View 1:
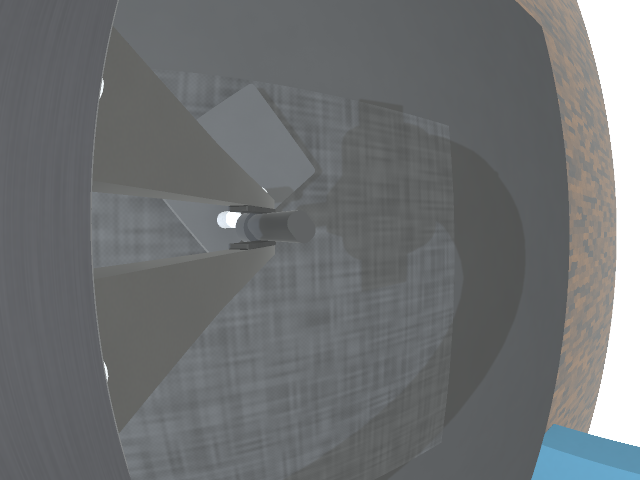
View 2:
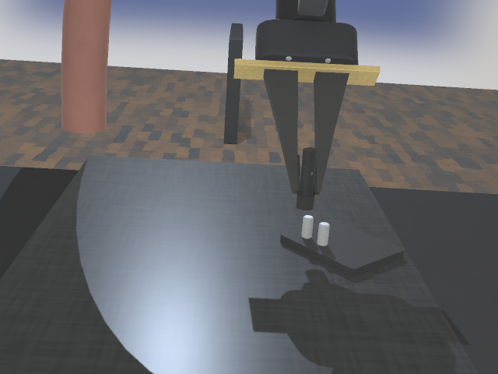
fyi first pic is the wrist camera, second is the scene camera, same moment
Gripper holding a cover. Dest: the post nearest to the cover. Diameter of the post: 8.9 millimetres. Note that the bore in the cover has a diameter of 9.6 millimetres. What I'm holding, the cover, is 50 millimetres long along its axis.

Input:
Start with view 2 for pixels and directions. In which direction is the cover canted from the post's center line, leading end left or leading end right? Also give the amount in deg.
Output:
0°

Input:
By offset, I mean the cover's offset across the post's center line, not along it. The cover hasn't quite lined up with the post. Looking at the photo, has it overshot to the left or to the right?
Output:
It has overshot to the left.

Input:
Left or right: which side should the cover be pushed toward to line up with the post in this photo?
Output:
right

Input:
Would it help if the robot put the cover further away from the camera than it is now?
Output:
Yes

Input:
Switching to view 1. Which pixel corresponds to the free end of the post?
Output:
[234, 218]

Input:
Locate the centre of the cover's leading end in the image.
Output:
[250, 227]

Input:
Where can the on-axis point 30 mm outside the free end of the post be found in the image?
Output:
[257, 216]

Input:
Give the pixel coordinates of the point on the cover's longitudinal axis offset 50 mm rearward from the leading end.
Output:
[301, 226]

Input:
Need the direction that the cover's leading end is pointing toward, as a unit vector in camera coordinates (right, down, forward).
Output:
[-0.52, -0.01, 0.85]

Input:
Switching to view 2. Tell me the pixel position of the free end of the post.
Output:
[308, 216]

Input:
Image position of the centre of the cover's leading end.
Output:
[304, 207]

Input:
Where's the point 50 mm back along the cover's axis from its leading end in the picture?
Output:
[309, 149]

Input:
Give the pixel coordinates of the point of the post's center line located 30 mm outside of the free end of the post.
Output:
[311, 182]

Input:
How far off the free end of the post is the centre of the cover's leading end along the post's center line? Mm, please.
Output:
9.7 mm

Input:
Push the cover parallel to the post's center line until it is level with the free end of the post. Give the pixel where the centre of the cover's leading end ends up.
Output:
[303, 218]

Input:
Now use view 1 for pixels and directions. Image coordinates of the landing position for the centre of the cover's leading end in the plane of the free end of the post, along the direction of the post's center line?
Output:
[243, 227]
